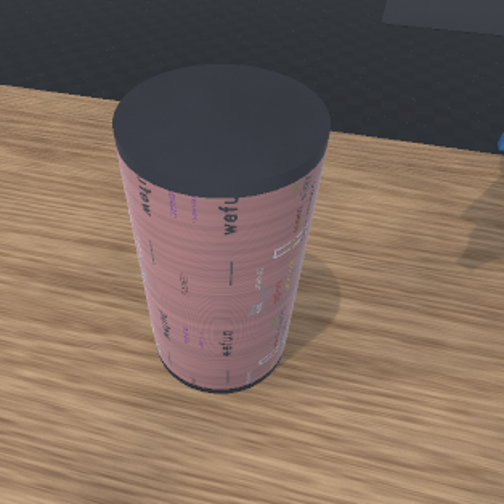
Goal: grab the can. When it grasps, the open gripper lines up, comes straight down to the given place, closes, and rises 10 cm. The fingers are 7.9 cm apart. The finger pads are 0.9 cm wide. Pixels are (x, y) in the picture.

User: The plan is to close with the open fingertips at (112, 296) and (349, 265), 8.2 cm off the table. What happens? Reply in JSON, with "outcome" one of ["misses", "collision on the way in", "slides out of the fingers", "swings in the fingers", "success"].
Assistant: {"outcome": "slides out of the fingers"}
